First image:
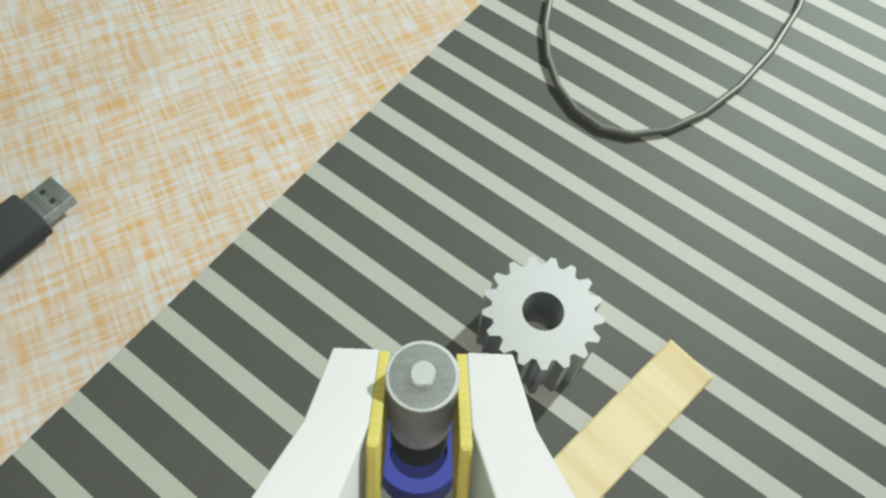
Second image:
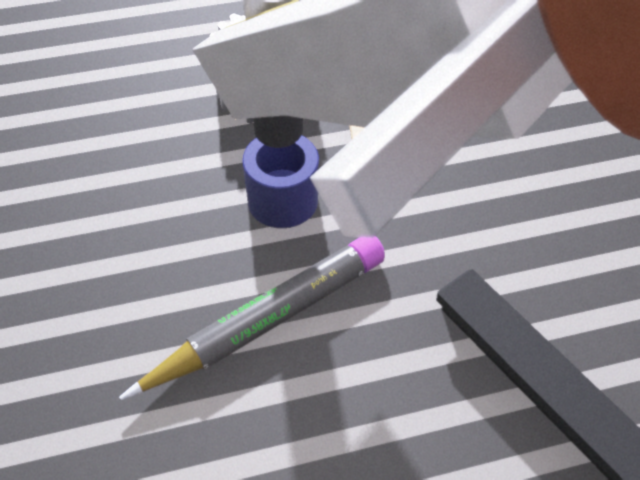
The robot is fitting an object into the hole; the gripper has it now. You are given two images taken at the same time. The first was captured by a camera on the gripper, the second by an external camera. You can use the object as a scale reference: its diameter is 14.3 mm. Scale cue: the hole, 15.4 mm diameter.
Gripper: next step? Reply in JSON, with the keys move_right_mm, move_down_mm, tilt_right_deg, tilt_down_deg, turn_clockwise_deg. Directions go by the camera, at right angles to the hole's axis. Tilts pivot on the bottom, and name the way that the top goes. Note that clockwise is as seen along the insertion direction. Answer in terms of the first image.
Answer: {"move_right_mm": 0.0, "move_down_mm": 0.2, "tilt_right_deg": 0, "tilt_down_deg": 0, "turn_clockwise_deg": 0}
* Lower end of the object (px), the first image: [418, 437]
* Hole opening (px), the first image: [418, 449]
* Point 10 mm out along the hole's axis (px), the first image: [418, 440]
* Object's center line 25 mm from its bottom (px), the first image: [420, 410]
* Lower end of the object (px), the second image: [278, 130]
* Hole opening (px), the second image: [280, 158]
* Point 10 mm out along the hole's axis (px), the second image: [279, 135]
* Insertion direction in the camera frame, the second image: [-0.01, 0.58, 0.82]
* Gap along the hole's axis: 11.7 mm
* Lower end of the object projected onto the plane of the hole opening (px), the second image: [280, 157]
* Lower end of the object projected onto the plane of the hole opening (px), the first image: [418, 448]
